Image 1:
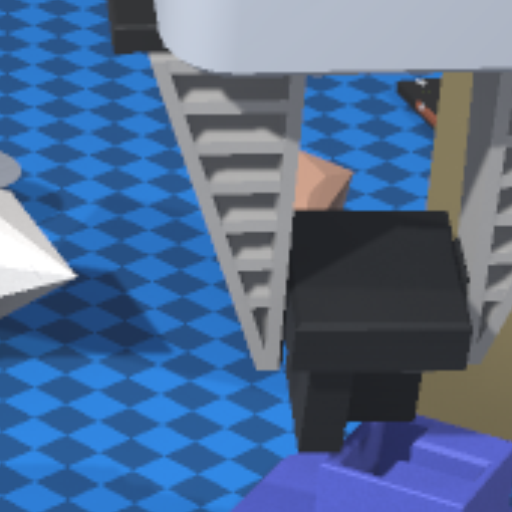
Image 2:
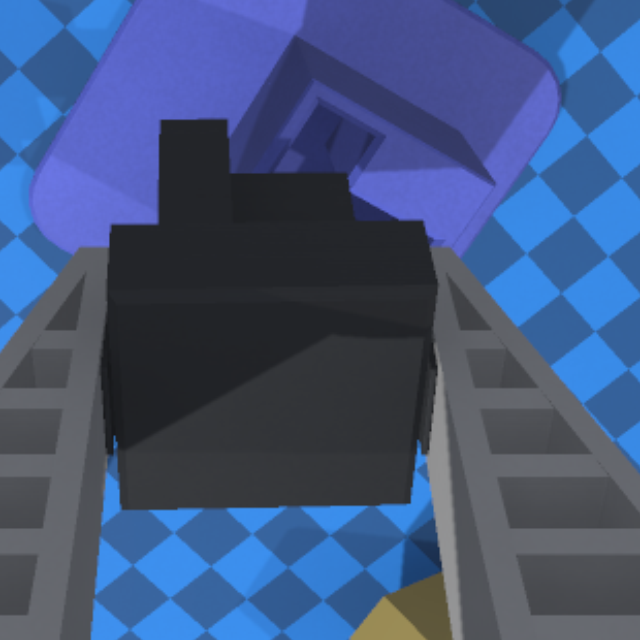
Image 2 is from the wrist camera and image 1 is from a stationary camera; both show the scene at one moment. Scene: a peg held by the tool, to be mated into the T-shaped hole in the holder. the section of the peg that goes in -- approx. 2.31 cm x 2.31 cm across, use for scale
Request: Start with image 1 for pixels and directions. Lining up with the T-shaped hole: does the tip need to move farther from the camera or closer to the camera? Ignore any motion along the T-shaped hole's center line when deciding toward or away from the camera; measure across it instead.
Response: Closer
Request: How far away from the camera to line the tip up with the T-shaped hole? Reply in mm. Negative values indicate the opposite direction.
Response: -4.0
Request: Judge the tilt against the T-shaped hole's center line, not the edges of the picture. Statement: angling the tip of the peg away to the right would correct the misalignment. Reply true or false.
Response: true
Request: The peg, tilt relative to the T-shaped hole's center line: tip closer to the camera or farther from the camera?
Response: Farther
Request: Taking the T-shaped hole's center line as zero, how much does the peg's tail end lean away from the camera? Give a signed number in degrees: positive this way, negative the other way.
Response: -16
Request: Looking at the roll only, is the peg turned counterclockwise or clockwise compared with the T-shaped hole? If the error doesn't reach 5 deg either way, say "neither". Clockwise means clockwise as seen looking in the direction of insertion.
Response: Counterclockwise
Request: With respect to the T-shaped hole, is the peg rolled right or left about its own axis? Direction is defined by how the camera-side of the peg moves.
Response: Right
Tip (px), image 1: (351, 414)
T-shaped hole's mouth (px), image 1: (419, 453)
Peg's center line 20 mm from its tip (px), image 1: (362, 338)
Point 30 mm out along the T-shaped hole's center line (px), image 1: (437, 311)
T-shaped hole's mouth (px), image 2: (346, 223)
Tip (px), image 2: (253, 188)
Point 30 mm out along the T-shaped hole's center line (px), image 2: (384, 325)
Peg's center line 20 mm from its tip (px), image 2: (261, 293)
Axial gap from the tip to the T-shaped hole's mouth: 4.3 mm
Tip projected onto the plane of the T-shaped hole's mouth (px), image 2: (251, 177)
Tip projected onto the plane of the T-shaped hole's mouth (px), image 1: (348, 434)
